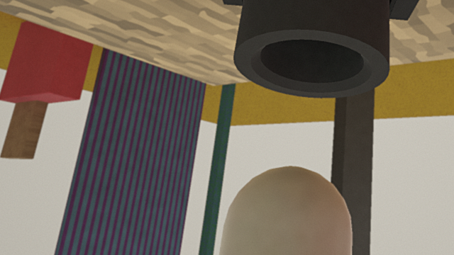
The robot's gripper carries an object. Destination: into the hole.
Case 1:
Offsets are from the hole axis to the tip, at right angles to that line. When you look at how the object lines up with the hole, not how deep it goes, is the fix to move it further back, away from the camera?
Yes
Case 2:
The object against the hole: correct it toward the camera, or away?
away
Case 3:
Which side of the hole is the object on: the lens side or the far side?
the lens side
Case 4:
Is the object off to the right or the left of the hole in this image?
The left
